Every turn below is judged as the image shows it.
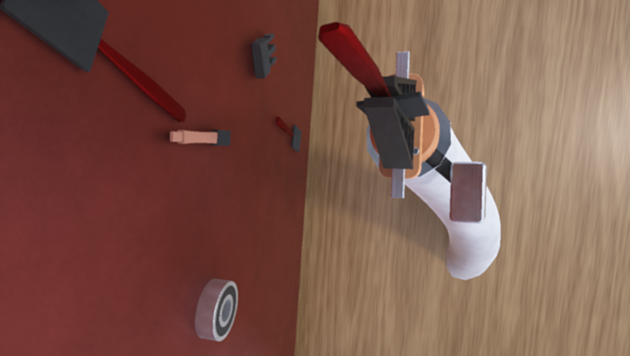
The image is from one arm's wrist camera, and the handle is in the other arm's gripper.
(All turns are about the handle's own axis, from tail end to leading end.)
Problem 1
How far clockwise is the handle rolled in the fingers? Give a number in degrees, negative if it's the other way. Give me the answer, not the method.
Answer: -6.6
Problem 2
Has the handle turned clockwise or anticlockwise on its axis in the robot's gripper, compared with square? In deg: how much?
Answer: Anticlockwise, 6.6°
